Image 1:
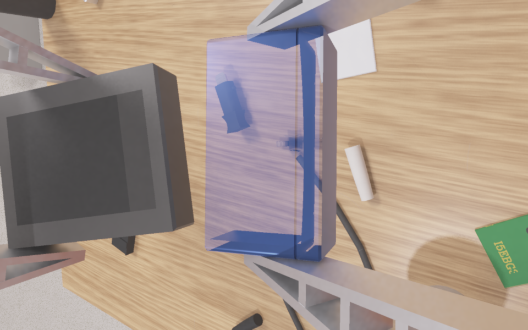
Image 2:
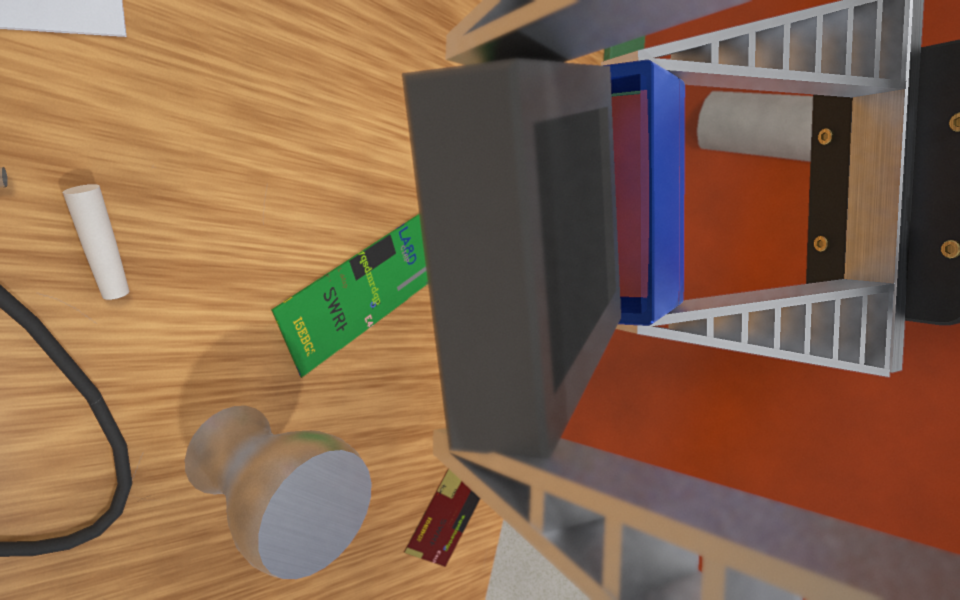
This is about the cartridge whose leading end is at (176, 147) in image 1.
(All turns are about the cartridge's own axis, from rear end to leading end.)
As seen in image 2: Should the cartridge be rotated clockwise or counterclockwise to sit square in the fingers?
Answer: Clockwise
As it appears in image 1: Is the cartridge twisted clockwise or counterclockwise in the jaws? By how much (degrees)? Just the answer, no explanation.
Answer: Clockwise, 2°
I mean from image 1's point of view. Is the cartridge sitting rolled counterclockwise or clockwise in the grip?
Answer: Clockwise
